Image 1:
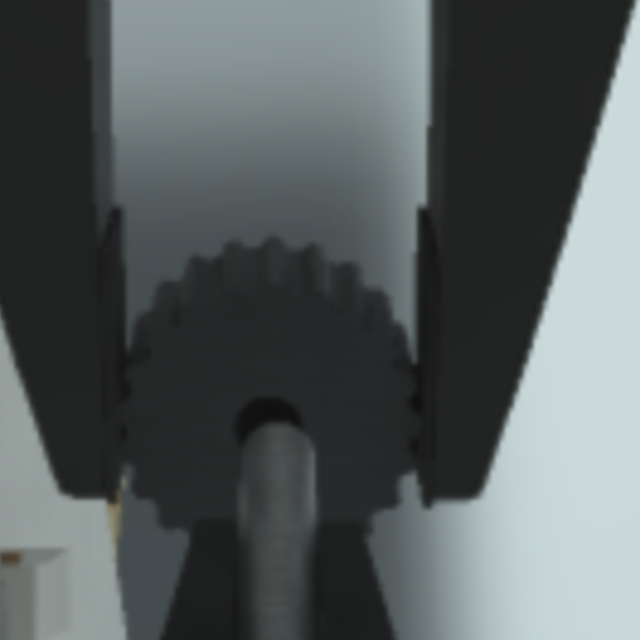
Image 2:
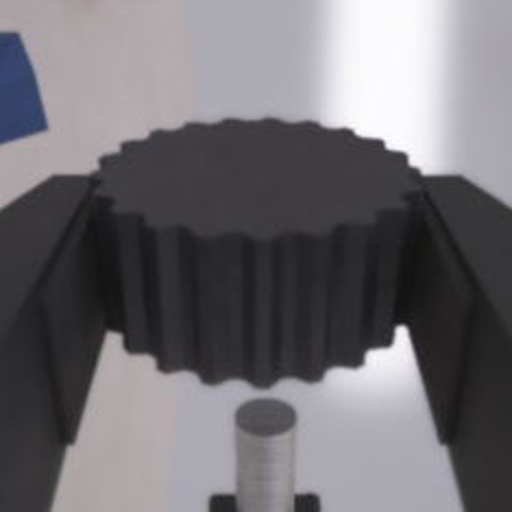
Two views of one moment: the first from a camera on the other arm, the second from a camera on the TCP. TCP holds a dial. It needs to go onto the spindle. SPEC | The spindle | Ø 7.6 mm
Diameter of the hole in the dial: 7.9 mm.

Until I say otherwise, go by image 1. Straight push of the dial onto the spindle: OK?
No. Move the dial 1.1 mm to the right and 3.7 mm nearer to the camera. Then push it straight on.
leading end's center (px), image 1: (268, 428)
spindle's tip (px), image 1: (278, 456)
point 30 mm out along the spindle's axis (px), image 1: (278, 346)
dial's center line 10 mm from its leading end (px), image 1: (268, 392)
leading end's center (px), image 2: (256, 297)
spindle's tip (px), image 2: (265, 416)
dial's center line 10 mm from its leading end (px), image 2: (256, 217)
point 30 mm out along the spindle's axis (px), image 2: (267, 184)
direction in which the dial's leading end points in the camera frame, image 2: [0.00, 0.91, 0.42]
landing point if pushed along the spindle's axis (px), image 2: (256, 397)
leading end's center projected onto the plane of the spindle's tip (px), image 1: (267, 488)
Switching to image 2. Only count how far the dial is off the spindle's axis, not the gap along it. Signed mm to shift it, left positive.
-1.2 mm
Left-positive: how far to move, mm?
-1.2 mm
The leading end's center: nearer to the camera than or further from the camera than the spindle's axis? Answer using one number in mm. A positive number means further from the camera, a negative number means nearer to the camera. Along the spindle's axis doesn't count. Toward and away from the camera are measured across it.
3.7
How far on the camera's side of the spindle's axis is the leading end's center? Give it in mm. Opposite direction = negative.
-3.7
